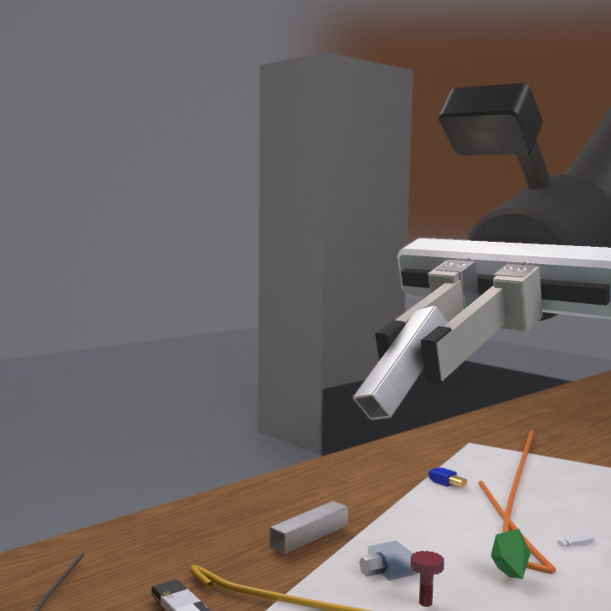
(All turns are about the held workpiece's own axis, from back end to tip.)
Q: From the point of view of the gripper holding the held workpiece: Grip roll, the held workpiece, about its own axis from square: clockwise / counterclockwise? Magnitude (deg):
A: 23° clockwise
